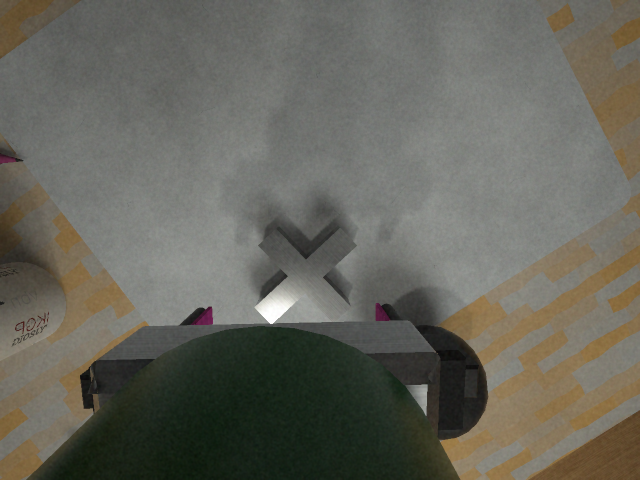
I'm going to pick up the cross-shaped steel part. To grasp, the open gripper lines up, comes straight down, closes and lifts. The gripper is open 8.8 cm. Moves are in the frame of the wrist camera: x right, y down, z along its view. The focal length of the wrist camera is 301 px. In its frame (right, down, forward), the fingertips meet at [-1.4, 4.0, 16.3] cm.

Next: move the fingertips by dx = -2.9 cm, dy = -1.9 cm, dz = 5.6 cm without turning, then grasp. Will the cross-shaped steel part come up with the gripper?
No.
